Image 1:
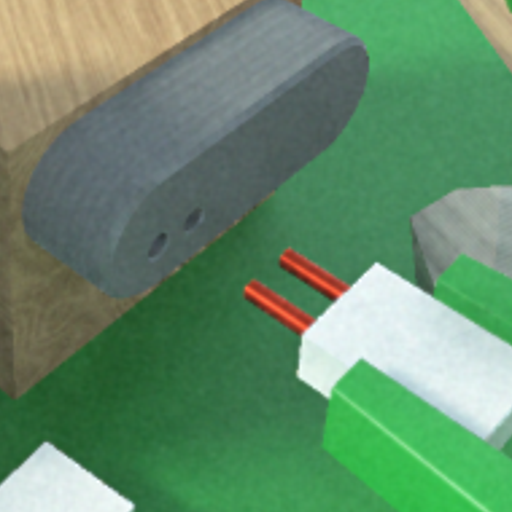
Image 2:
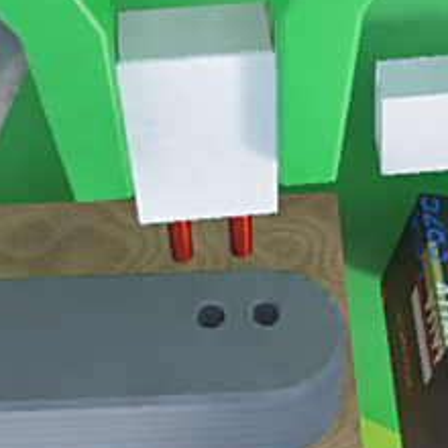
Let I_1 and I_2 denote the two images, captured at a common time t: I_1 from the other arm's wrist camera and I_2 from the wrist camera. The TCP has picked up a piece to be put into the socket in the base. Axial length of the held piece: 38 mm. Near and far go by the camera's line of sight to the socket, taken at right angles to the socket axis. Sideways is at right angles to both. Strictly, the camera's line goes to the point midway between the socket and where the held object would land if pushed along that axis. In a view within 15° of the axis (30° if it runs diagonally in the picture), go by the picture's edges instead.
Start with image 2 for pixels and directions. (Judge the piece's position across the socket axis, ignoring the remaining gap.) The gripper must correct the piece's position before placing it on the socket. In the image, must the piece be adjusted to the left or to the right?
To the right
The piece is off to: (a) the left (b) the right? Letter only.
a
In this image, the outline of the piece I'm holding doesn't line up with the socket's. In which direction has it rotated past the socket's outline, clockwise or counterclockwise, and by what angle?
Counterclockwise, 3.6°.
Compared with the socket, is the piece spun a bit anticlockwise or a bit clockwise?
anticlockwise
